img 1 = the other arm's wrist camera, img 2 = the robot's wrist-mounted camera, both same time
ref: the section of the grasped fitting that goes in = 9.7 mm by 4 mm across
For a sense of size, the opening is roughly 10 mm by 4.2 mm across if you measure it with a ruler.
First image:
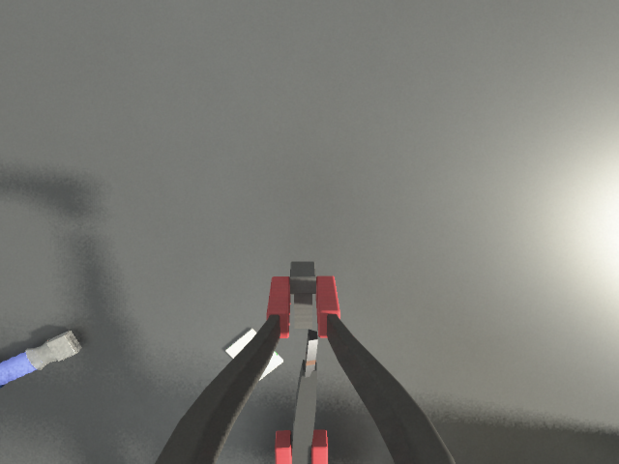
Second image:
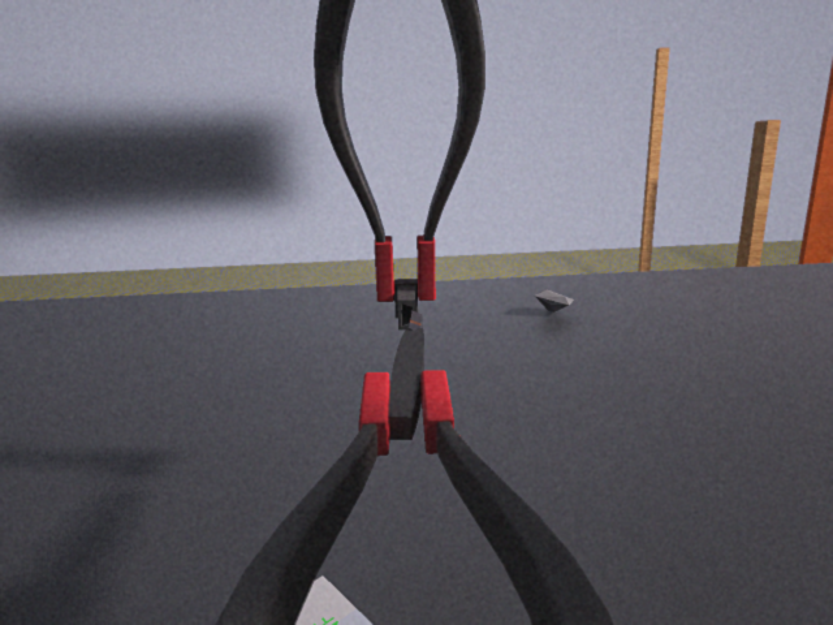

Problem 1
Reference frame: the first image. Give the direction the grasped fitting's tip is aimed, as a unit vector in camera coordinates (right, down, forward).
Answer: [0.09, -0.95, -0.30]

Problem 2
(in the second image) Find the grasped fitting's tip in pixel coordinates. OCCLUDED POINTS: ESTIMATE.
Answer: [417, 321]

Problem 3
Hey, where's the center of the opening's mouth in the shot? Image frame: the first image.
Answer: [303, 320]

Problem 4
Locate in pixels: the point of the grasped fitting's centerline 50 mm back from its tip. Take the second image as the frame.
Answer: [408, 381]

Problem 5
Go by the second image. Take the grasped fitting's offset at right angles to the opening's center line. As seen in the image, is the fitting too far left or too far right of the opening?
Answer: Too far right

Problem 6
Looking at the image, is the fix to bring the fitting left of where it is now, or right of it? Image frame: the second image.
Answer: The fix is to bring it left.

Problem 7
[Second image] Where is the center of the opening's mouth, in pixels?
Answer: [406, 315]

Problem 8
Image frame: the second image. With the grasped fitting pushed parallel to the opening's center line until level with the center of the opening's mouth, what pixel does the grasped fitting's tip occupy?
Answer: [416, 314]

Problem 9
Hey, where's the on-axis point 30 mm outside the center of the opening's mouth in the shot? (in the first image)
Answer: [304, 378]

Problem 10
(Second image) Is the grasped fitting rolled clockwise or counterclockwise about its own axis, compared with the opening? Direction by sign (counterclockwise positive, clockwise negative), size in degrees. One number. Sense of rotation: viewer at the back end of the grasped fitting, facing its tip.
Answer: 0

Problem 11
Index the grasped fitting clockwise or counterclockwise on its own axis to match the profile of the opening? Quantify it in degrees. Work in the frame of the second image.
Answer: 0 degrees

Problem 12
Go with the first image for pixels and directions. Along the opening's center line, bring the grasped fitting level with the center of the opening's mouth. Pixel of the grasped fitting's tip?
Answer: [313, 320]

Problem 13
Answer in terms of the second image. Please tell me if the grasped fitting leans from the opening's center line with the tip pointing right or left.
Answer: right

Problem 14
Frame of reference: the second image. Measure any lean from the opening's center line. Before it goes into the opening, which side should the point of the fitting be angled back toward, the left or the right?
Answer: It should be angled back toward the left.

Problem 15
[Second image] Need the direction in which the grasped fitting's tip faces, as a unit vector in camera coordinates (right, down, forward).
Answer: [0.06, -0.36, 0.93]

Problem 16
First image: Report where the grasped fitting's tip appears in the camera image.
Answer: [313, 335]
